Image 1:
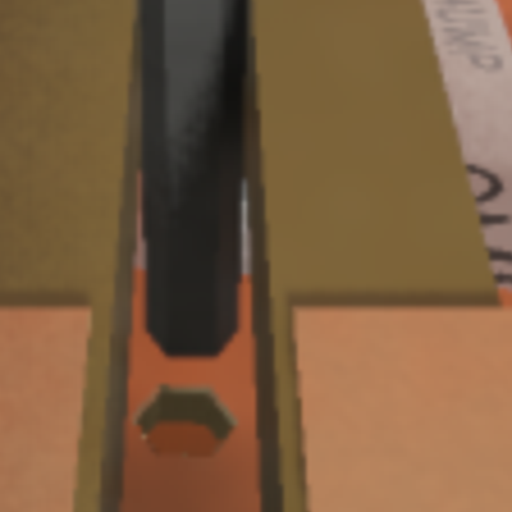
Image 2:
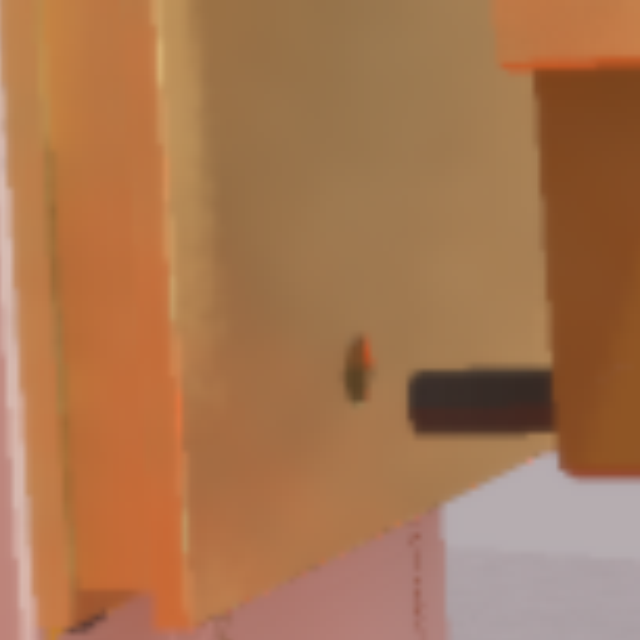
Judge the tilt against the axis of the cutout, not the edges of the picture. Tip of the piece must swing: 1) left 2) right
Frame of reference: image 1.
1
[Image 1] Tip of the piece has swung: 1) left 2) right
2
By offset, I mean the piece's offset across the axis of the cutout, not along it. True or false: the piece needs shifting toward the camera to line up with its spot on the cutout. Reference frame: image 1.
True
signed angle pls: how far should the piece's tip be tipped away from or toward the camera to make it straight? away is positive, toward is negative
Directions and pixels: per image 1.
-2°
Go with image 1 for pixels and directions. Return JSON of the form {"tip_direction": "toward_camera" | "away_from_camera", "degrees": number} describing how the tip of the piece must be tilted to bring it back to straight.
{"tip_direction": "toward_camera", "degrees": 2}
